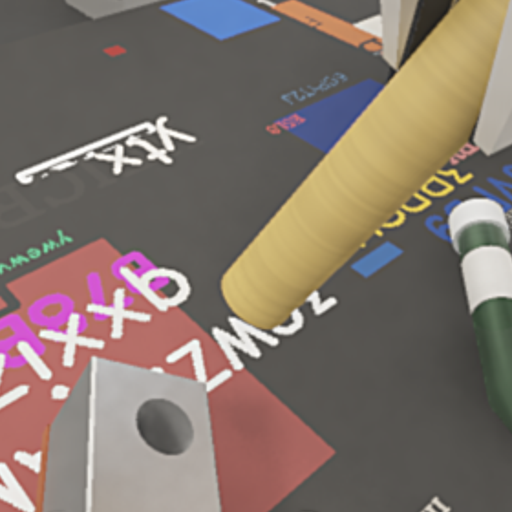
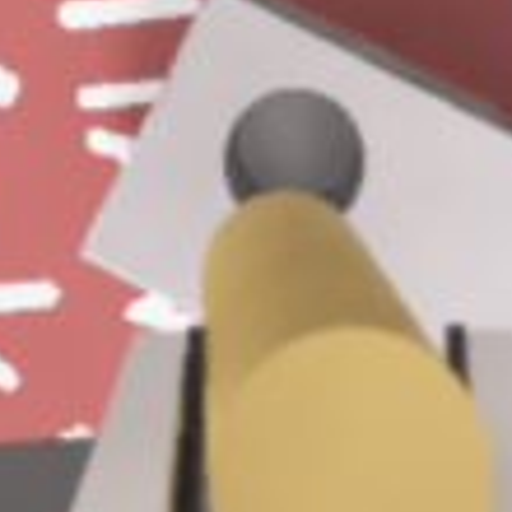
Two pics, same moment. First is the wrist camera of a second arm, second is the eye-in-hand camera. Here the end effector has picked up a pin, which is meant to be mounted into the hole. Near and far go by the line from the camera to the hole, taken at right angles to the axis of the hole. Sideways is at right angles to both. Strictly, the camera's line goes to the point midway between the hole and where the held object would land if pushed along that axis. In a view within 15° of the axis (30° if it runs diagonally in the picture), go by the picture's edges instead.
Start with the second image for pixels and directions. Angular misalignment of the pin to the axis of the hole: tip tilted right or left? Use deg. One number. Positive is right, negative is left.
-4

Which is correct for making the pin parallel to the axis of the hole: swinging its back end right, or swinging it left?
left

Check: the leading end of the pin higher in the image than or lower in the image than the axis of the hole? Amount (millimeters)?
lower, 4.1 mm

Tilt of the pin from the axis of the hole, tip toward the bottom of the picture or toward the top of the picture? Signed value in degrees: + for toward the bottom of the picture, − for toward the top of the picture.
1
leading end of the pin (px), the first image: (253, 298)
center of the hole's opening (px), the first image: (165, 425)
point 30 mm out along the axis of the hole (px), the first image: (230, 345)
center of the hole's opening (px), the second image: (294, 161)
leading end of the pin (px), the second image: (285, 280)
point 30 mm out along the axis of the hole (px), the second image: (289, 199)
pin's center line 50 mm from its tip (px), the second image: (328, 410)
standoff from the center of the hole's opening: 44.8 mm
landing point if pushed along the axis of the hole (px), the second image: (293, 205)
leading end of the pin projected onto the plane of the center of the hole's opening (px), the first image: (150, 430)
